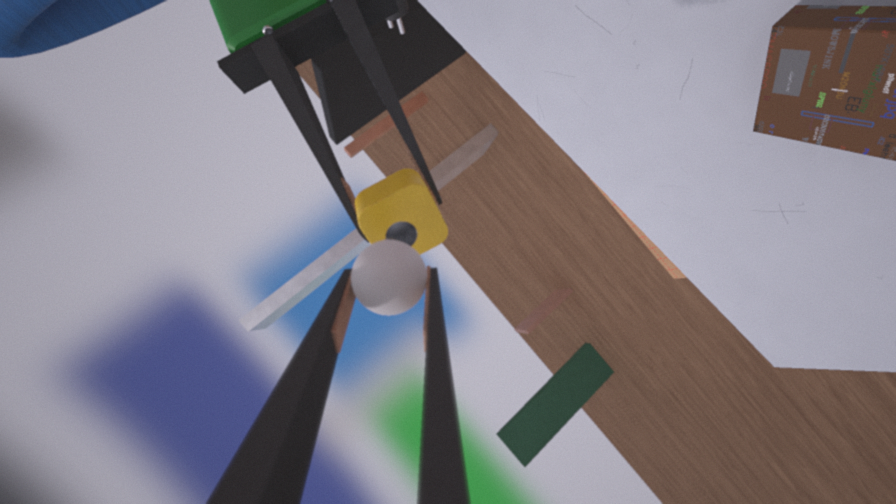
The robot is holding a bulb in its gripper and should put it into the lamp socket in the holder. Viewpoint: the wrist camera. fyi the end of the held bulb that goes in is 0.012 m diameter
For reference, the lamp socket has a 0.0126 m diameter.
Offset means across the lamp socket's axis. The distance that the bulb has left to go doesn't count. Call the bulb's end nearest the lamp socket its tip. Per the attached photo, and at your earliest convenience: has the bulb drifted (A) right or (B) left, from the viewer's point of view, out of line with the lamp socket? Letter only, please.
B
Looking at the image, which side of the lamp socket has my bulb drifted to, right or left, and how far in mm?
Left, 6.1 mm
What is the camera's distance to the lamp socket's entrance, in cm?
16.4 cm
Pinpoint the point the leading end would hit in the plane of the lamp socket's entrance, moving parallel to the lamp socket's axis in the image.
[385, 237]
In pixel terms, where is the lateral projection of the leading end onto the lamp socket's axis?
[407, 251]
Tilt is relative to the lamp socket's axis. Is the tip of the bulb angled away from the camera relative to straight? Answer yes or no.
yes
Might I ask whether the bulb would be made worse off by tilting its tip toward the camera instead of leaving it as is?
No
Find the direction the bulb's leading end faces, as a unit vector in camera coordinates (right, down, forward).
[-0.13, -0.27, 0.95]
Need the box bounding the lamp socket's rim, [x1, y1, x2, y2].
[385, 221, 417, 249]
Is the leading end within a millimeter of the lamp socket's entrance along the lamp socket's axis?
no
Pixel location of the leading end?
[390, 253]
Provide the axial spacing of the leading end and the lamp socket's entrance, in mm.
12.3 mm
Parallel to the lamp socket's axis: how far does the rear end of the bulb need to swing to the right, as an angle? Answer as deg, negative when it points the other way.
4.0
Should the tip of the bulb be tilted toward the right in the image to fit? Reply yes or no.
no
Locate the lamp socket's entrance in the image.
[401, 235]
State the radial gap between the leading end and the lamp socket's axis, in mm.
6.2 mm
